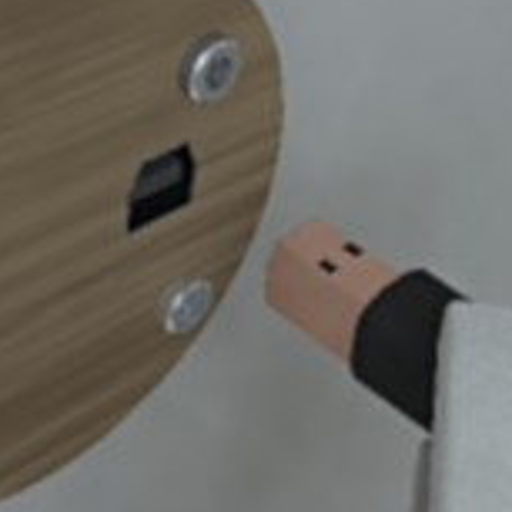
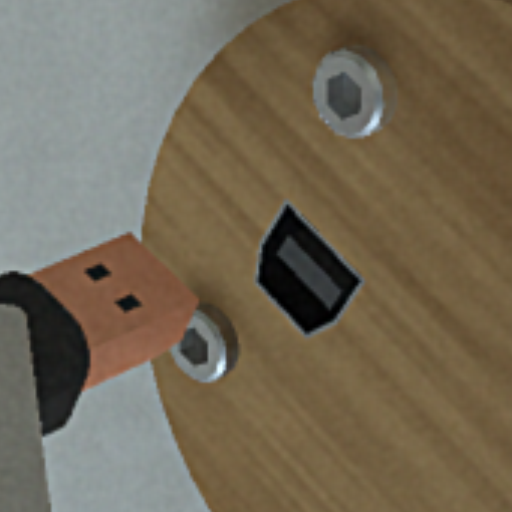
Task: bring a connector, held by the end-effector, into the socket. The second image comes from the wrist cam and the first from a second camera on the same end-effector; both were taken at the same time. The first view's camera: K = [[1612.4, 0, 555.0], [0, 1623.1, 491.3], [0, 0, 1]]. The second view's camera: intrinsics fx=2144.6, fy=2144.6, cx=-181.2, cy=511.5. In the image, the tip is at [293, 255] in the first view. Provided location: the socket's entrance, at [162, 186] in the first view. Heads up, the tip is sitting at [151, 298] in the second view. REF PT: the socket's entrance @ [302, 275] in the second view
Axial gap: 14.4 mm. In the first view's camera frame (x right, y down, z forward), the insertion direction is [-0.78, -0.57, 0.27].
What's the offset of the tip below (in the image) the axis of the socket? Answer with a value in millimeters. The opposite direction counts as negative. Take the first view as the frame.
-2.0
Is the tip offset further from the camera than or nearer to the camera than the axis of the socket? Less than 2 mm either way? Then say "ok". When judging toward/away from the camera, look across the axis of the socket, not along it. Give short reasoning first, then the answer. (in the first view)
The first view: tip at [293, 255], socket at [162, 186]
The second view: tip at [151, 298], socket at [302, 275]
Let g be the gap along the axis, d the offset away from the first view's camera, and s the offset downward in the first view
s ≈ -2.0 mm
In the first view it looks 13.6 mm out along the axis: 0.84 g + 0.54 d = 13.6
In the second view it looks -3.3 mm across the axis (down is positive): -0.93 d + 0.36 s = -3.3
Solving: g = 14.4 mm, d = 2.8 mm
So: Further
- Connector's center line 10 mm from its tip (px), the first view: [370, 310]
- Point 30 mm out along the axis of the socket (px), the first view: [392, 353]
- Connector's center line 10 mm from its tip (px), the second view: [57, 340]
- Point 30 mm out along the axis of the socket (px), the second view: [28, 404]
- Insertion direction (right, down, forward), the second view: [0.78, -0.37, 0.51]
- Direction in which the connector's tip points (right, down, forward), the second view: [0.78, -0.36, 0.51]
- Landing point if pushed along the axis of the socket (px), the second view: [277, 241]
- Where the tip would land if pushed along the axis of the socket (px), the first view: [186, 178]
